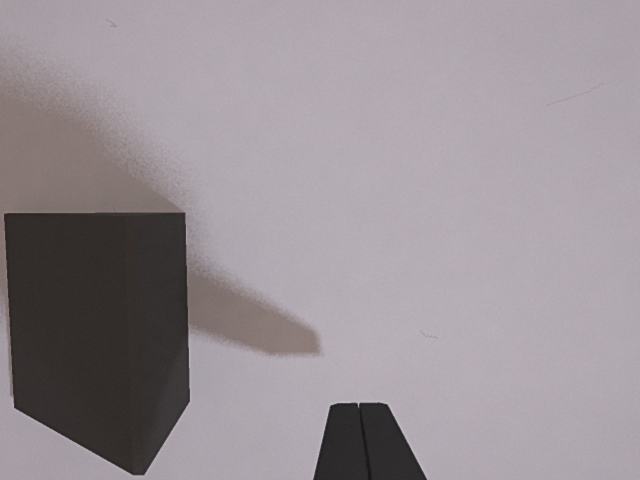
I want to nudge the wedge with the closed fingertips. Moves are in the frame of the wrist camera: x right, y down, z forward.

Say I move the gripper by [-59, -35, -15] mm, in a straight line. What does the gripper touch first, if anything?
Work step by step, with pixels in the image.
Path of the gripper's tip: [358, 411] to [46, 251]
Height above the table: 16 mm to 28 mm
After 39 mm, a finger hits the wedge at [140, 375].
Answer: The wedge
